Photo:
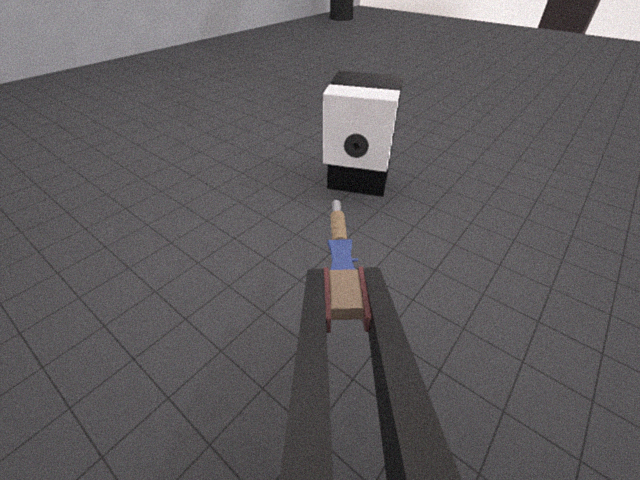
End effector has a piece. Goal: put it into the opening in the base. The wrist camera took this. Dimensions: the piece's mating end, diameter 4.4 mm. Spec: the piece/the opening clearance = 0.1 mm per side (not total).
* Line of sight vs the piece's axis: 35°
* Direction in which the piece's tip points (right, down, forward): [-0.02, -0.66, 0.75]
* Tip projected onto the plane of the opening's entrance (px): (355, 149)
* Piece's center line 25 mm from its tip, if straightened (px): (324, 234)
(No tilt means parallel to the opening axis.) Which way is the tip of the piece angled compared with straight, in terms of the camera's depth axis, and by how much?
Away from the camera, 5°
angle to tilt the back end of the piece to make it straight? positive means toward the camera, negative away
-5°
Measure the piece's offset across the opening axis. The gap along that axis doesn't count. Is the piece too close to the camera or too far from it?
Too far
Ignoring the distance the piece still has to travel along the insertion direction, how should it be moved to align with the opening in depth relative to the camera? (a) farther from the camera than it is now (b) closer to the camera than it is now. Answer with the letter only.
b
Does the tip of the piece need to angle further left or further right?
Further right
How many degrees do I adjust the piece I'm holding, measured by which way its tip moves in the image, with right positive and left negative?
15°
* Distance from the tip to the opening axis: 2.1 mm
